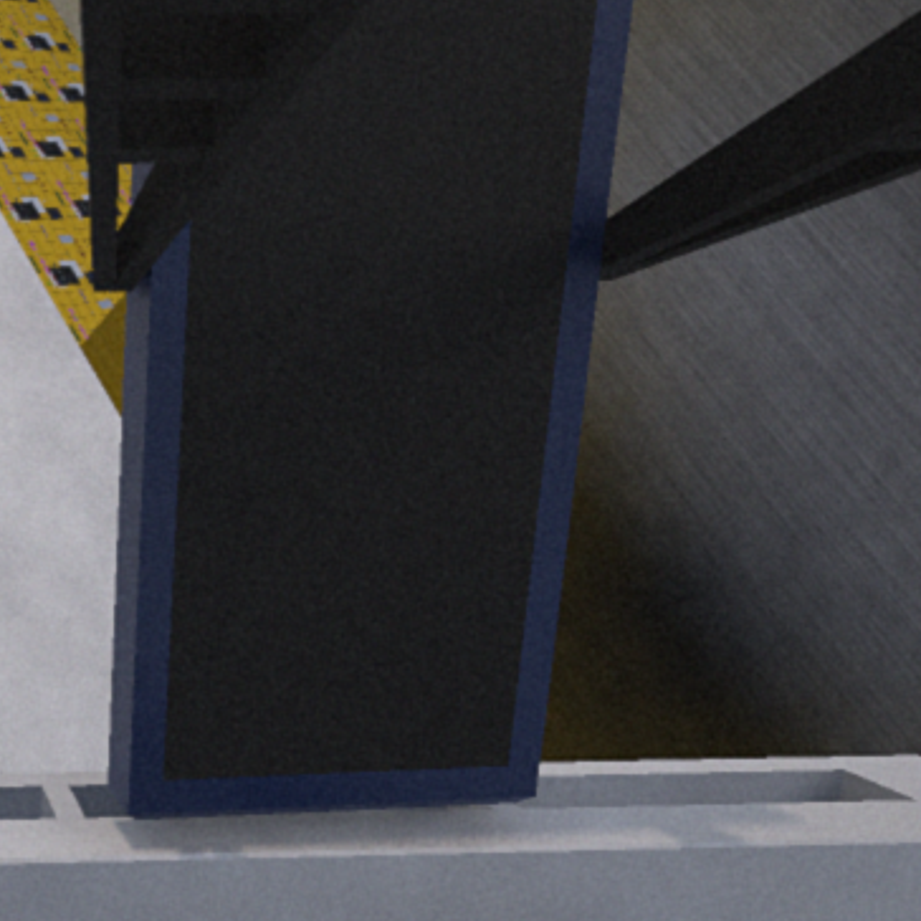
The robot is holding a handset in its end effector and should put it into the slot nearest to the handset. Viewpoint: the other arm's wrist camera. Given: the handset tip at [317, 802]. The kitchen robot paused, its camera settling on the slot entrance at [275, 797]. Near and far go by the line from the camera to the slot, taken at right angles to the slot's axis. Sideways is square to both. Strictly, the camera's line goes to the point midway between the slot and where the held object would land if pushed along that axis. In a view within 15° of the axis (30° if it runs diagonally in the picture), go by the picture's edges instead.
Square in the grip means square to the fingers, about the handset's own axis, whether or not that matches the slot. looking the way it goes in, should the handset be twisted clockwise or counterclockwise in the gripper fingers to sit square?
clockwise
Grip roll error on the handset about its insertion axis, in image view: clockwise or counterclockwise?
counterclockwise
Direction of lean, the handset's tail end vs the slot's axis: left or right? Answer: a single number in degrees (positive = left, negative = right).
0
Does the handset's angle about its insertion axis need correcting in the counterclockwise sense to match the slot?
No.
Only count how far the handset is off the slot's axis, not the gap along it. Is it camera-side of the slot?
Yes.
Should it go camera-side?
No.
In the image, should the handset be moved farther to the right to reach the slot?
No
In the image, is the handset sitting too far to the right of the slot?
Yes
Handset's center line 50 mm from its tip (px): [354, 341]
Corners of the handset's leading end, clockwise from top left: [122, 802], [487, 786], [514, 803], [135, 820]
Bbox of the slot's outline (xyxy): [68, 777, 494, 818]
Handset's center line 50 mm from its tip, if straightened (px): [354, 341]
